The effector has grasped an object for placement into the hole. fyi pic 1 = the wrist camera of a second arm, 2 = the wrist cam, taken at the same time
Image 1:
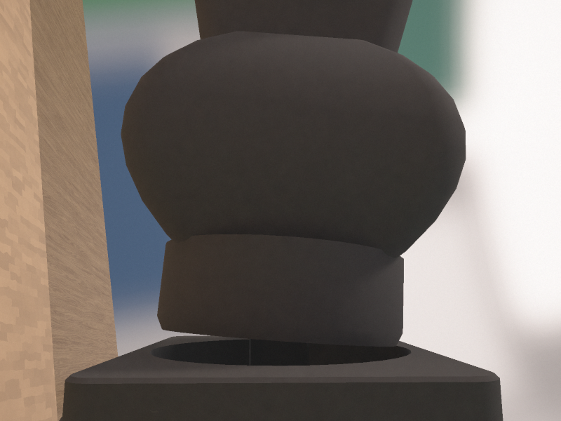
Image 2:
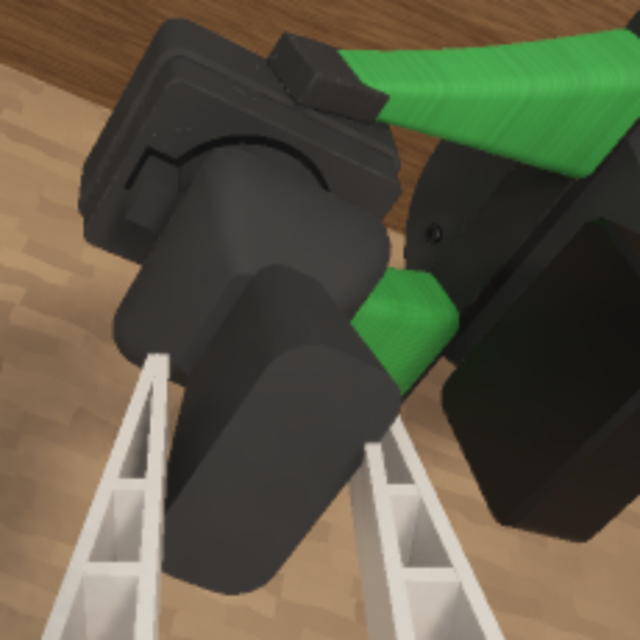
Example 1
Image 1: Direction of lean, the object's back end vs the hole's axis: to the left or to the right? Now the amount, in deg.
4.1 deg right
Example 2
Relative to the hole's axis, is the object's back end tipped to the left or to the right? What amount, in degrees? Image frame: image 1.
4.1 deg right
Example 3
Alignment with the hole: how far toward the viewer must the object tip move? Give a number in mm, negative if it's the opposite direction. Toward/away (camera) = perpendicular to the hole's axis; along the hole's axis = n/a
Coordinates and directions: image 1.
0
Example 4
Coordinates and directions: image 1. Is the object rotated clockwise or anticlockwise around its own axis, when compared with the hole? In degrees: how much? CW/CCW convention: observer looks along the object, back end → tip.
0.0 deg
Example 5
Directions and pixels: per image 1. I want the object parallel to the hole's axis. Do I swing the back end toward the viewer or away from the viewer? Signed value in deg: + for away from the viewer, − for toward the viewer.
-2.6
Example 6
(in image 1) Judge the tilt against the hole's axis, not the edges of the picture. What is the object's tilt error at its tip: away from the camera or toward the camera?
The tip is off by 2.6° toward the camera.
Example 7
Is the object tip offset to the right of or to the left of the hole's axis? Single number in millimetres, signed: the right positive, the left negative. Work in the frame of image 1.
0
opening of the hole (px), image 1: (280, 348)
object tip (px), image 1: (278, 336)
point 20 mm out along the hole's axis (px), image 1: (280, 200)
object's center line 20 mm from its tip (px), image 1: (288, 191)
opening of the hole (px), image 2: (241, 214)
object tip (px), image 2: (241, 219)
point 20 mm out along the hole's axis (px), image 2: (248, 278)
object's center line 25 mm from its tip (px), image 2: (249, 292)
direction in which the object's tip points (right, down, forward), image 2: [-0.03, -0.50, 0.86]
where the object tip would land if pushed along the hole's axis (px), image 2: (240, 215)
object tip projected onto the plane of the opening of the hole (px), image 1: (278, 348)
